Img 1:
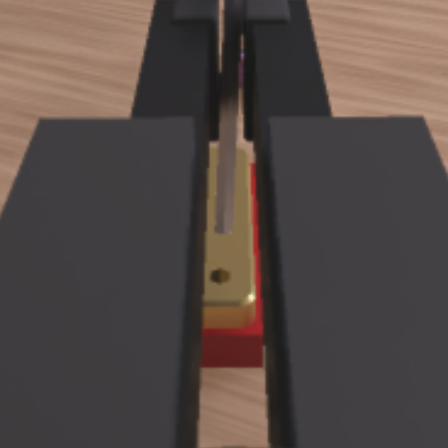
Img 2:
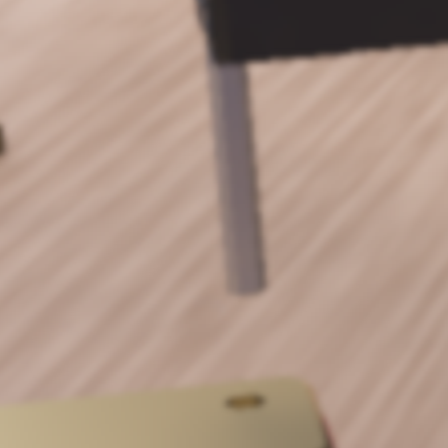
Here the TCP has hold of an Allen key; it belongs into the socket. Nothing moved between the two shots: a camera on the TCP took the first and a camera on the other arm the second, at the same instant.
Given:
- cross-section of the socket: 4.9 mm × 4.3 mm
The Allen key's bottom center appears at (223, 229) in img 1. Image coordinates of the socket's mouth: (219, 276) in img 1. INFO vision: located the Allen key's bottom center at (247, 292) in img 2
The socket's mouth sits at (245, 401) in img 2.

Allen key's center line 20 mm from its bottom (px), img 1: (227, 145)
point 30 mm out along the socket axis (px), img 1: (218, 153)
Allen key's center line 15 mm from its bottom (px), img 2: (236, 161)
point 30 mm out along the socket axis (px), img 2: (223, 144)
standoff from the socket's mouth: 13 mm
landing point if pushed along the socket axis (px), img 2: (256, 397)
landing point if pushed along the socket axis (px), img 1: (224, 280)
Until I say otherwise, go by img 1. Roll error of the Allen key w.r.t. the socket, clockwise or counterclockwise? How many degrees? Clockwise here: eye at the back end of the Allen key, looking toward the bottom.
Hard to tell from this view: probably between 12.0° clockwise and 17.0° counterclockwise. I'd look again from closer, or from another side.
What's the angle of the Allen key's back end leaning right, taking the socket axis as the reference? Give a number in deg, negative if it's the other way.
2.6
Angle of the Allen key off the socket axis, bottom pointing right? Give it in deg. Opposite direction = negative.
-2.6
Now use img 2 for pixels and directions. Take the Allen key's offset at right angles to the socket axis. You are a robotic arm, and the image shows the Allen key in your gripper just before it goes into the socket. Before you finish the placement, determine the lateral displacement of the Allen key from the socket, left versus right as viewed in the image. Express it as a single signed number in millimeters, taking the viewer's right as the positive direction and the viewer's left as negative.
+1 mm
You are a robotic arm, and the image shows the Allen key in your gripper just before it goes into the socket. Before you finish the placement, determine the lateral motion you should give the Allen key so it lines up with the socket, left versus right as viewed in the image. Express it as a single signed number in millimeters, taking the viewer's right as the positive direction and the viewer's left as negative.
-1 mm
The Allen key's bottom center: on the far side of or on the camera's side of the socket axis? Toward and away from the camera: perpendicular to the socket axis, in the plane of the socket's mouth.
far side
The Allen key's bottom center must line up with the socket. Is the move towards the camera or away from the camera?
towards
